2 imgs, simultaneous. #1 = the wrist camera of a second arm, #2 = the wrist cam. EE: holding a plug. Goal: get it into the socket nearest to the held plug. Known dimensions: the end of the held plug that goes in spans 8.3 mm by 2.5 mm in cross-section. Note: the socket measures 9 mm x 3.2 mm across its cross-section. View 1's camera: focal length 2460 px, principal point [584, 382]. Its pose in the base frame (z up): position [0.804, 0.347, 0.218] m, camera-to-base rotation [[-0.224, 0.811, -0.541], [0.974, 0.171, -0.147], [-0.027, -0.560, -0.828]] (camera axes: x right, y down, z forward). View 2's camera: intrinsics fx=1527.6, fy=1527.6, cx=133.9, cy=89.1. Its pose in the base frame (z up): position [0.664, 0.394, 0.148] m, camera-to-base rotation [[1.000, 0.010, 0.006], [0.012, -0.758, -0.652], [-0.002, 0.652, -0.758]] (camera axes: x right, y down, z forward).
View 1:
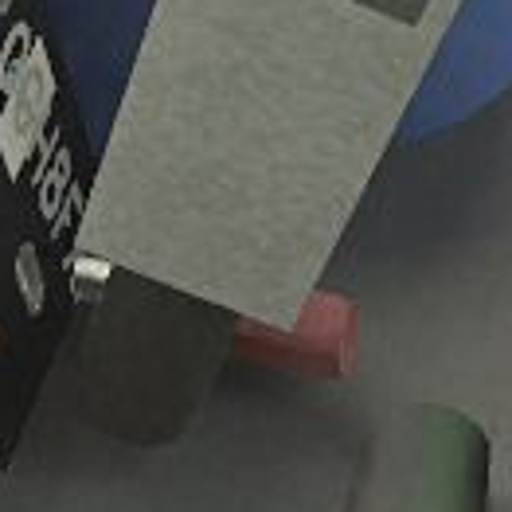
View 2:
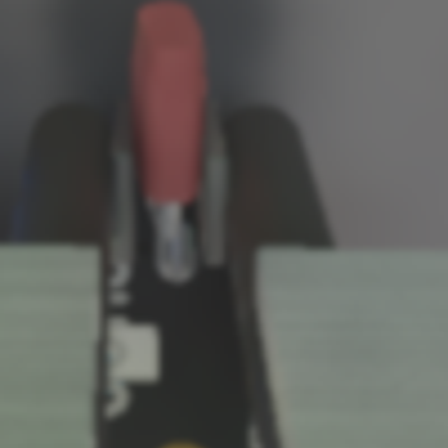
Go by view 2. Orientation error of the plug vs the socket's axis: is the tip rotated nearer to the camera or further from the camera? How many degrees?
6.0° nearer
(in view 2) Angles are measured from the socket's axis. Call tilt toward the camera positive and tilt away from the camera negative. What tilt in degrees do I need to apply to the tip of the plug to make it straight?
-6.0°
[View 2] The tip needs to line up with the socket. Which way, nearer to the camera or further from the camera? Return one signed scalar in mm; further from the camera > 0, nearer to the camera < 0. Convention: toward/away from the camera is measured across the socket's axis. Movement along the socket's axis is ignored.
-0.6
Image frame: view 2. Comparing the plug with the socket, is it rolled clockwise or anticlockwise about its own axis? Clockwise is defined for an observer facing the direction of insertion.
Anticlockwise
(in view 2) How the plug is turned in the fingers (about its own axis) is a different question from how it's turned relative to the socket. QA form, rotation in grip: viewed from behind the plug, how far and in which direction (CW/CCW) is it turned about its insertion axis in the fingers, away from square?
11.9° CCW
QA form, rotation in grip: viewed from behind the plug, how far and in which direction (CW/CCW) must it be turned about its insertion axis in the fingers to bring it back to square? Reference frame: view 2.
11.9° CW
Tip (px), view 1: [80, 277]
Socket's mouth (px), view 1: [30, 279]
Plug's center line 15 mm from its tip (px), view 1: [219, 310]
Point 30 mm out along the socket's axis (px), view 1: [307, 328]
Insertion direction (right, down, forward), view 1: [-0.97, -0.17, 0.15]
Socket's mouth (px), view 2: [176, 249]
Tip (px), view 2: [163, 219]
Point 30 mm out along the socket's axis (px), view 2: [184, 69]
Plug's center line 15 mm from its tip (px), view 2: [166, 123]
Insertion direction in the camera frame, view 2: [-0.01, 0.76, 0.65]
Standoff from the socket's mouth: 4.7 mm
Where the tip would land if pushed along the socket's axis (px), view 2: [162, 245]
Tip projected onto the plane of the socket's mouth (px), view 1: [37, 270]
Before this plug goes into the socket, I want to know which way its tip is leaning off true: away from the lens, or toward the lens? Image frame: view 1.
Toward the lens
